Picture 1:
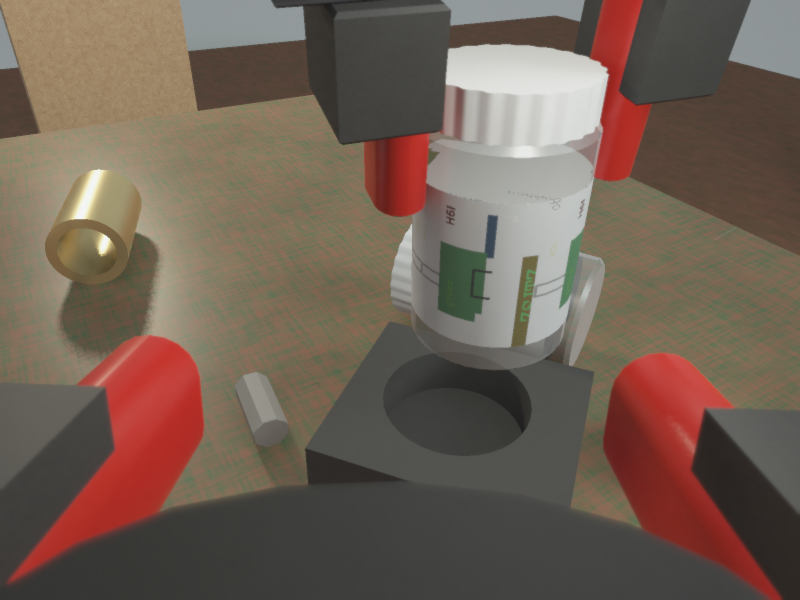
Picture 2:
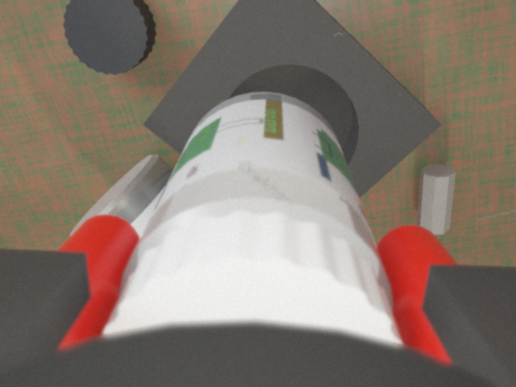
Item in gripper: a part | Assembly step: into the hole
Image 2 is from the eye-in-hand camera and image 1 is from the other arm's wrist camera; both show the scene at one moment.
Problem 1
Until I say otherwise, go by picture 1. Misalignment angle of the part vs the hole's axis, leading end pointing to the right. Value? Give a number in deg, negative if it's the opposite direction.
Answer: 2
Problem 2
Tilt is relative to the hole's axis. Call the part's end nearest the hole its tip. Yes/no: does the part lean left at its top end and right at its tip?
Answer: yes
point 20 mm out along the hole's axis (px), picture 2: [288, 155]
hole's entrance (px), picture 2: [288, 135]
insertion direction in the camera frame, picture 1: [-0.03, 0.82, 0.58]
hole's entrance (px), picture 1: [457, 398]
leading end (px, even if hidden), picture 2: [263, 167]
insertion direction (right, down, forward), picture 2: [0.06, -0.45, 0.89]
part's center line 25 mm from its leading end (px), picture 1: [492, 259]
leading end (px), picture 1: [486, 324]
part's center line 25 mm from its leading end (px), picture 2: [261, 205]
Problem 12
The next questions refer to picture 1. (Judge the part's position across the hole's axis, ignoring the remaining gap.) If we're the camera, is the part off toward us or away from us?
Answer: away from us
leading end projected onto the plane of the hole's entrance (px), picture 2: [267, 134]
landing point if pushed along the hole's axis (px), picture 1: [476, 394]
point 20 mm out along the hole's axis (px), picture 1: [461, 355]
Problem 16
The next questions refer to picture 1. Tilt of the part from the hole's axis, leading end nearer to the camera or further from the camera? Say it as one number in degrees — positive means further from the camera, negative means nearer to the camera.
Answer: 1
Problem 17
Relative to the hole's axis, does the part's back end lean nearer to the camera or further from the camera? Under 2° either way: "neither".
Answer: neither
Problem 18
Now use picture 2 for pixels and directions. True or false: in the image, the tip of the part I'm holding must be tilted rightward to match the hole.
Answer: True
